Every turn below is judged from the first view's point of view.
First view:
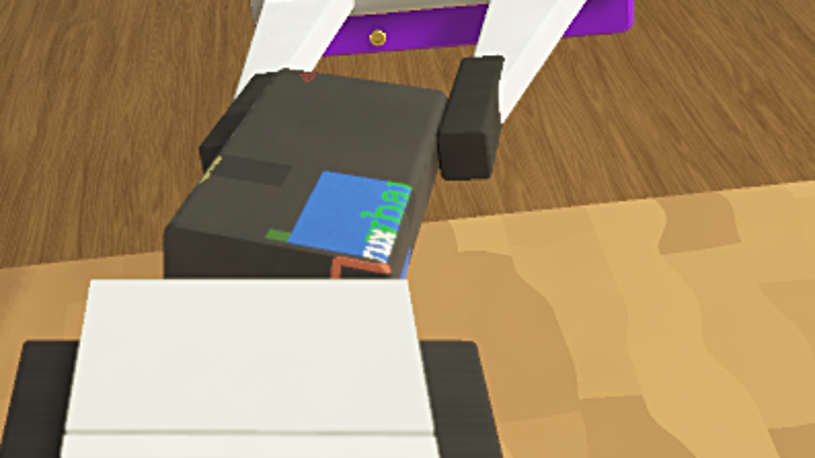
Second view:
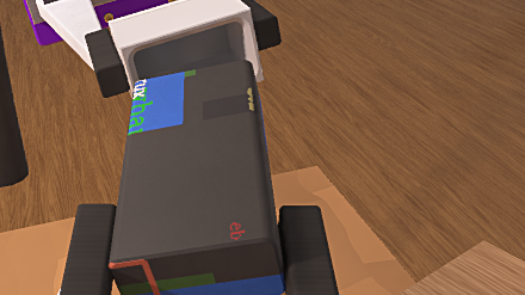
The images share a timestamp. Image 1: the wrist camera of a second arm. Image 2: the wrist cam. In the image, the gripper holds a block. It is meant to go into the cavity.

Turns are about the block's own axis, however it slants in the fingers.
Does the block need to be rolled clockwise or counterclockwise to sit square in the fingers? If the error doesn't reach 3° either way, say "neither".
Counterclockwise
